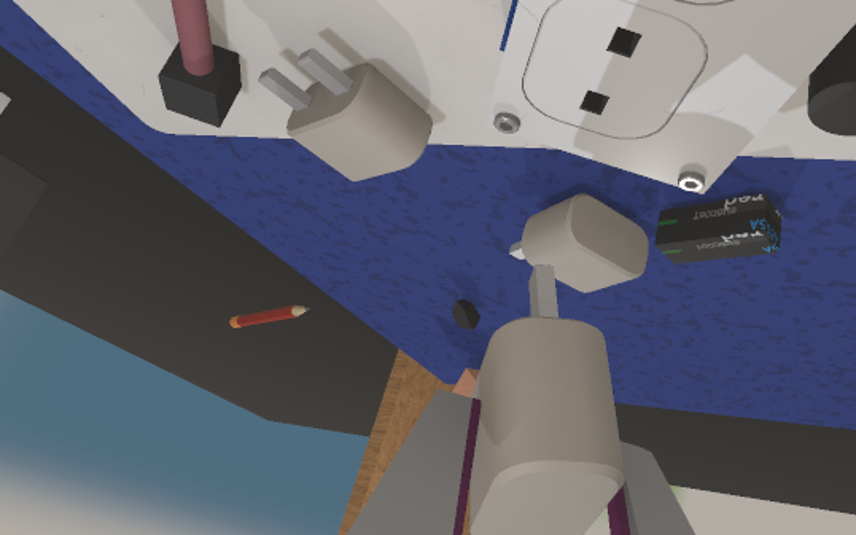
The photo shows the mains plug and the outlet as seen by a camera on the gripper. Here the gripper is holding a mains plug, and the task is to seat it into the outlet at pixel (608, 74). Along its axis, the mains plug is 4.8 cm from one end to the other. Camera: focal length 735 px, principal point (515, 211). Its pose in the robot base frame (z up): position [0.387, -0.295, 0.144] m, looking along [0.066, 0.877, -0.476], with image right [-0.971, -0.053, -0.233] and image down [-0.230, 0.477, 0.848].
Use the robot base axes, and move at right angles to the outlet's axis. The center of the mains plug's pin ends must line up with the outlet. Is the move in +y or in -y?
-y

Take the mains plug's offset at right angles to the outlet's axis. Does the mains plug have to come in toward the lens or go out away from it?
in

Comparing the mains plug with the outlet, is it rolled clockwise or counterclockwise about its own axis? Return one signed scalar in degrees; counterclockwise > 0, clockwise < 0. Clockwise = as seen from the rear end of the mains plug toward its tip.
0.0

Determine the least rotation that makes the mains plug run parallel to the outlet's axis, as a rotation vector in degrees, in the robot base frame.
[-14, 15, 0]

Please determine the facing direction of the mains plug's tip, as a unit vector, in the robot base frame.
[0.25, 0.24, -0.94]

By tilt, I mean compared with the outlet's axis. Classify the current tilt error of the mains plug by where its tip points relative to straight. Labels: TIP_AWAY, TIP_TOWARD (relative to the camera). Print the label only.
TIP_AWAY

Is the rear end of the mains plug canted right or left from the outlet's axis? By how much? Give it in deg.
Right, 14.7°

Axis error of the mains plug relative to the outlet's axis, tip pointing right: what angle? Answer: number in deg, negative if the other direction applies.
-14.7

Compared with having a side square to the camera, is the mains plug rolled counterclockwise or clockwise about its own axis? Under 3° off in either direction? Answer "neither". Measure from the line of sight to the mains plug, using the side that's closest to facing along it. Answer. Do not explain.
Clockwise
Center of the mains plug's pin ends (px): (529, 301)
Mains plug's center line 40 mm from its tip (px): (540, 472)
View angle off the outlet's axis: 49.7°
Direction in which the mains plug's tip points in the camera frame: [-0.04, -0.74, 0.68]
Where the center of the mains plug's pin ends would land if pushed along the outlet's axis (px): (568, 143)
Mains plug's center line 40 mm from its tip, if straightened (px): (485, 480)
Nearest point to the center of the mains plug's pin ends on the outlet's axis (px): (567, 252)
